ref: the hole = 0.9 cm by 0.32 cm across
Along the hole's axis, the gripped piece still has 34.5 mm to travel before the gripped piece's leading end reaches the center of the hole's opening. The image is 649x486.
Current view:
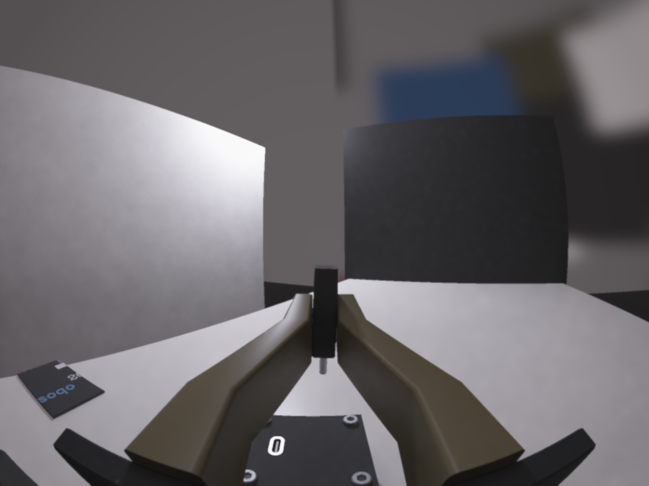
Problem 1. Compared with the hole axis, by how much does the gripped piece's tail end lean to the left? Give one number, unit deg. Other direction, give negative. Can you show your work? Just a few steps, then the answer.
Bottom at (322, 369)
30 mm back along its center line: (325, 286)
If it were straight, that would be at (322, 286)
The difference has a component of 3.4 px to the right
At about 3.09 px/mm, that's 3.4 / 3.09 = 1.1 mm
Its tail end leans asin(1.1 / 30) = 2° that way, so its bottom points to the left
=> -2
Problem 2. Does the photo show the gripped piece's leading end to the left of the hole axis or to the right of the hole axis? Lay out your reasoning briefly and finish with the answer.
Bottom at (322, 369), hole at (276, 445)
Gap along the axis ≈ 34.5 mm
Pushed straight in, it lands at (323, 439)
Its miss has a component of 47.6 px to the right
Scale that way ≈ 2.55 px/mm
Offset = 47.6 / 2.55 = 18.7 mm
=> Right
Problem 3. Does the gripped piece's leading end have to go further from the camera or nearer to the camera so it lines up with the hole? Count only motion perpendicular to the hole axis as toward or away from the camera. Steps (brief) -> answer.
Bottom at (322, 369), hole at (276, 445)
Gap along the axis ≈ 34.5 mm
Pushed straight in, it lands at (323, 439)
Its miss has a component of 3.9 px further from the camera
Scale that way ≈ 1.61 px/mm
Offset = 3.9 / 1.61 = 2.4 mm
=> Nearer
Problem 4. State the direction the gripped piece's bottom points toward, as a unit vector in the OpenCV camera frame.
[-0.03, 1.00, 0.01]
